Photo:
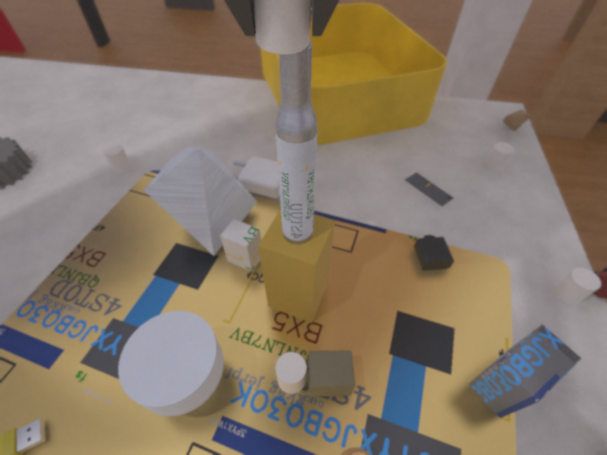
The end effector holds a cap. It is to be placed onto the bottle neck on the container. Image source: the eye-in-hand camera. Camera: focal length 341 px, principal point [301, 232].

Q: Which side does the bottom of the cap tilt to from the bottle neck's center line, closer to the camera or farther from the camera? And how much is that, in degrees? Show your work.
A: If it were straight, the cap would be seen about 68° from end-on
It's seen about 64° from end-on
Its rear end leans 68 - 64 = 4° closer to the camera, so its bottom points farther from the camera
So: Farther, 4 deg
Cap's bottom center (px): [282, 41]
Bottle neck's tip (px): [295, 43]
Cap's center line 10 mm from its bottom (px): [283, 7]
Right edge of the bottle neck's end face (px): [312, 43]
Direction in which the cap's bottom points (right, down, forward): [-0.05, 0.57, 0.82]
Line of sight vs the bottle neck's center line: 68 deg
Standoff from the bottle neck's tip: 0.9 mm
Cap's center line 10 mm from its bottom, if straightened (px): [281, 7]
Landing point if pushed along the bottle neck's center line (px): [282, 43]
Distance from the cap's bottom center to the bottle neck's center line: 4.2 mm
